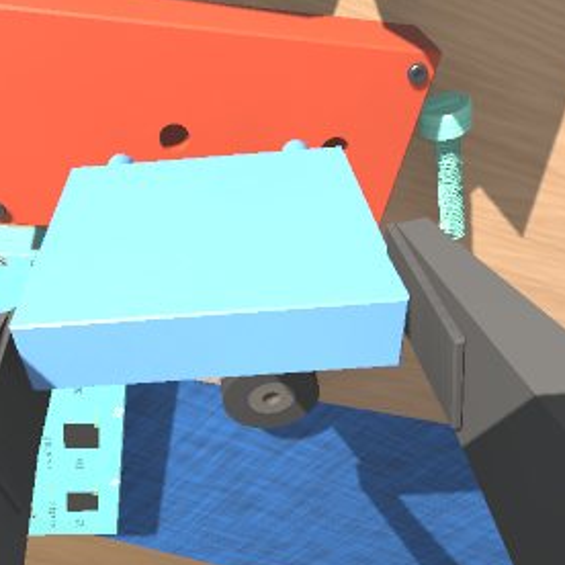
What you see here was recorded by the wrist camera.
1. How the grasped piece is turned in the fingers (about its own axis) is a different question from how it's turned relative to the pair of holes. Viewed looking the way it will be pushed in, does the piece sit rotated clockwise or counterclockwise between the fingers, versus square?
clockwise
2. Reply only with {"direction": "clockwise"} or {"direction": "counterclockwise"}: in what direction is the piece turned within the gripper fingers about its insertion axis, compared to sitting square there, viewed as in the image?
{"direction": "clockwise"}
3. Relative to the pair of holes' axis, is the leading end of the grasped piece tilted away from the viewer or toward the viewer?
Away
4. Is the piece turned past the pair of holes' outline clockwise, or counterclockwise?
counterclockwise
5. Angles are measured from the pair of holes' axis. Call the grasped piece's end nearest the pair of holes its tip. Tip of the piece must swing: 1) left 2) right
1
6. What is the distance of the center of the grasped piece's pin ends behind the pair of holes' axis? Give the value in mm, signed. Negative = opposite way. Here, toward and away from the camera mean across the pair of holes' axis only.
-4.5
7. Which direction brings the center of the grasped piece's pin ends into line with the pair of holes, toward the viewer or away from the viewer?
Away
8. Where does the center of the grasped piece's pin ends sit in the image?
(208, 159)
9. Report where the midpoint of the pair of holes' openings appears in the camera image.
(256, 144)
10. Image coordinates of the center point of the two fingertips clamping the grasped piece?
(208, 304)
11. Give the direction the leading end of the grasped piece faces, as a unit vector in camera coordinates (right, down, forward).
[-0.02, -0.61, 0.79]
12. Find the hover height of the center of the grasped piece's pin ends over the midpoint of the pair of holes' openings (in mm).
10.2 mm
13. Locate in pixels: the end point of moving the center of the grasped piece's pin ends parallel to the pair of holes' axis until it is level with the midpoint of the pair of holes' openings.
(205, 141)
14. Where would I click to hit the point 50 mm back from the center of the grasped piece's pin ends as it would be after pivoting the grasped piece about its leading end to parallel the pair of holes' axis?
(225, 277)
